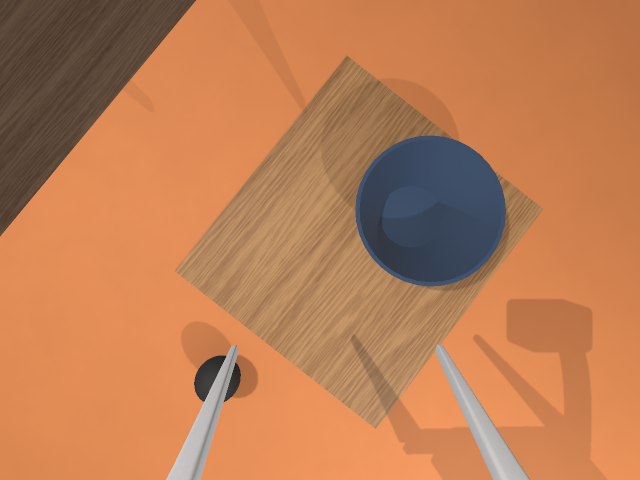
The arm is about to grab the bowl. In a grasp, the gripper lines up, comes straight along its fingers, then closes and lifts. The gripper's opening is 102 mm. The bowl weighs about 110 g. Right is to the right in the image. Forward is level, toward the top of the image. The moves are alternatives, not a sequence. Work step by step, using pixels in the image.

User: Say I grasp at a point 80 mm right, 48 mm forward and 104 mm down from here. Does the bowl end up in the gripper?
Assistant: Open fingertips: (361, 250) and (473, 250)
Their height above the table: 27 mm
Way in: clear.
The fingers overlap it by 29 mm from their tips.
They meet a corner or a slope.
That's too steep for friction to hold.
Answer: No.

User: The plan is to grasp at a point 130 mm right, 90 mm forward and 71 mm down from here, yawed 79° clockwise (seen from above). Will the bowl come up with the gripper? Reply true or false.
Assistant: Open fingertips: (481, 135) and (508, 261)
Their height above the table: 61 mm
Way in: clear.
Between the pads: nothing. They close 9 mm short of it.
Answer: false

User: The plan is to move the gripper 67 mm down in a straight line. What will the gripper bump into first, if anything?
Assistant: Path of the gripper's tip: (337, 348) to (330, 314)
Height above the table: 131 mm to 64 mm
Nothing is in the way.
Answer: Nothing
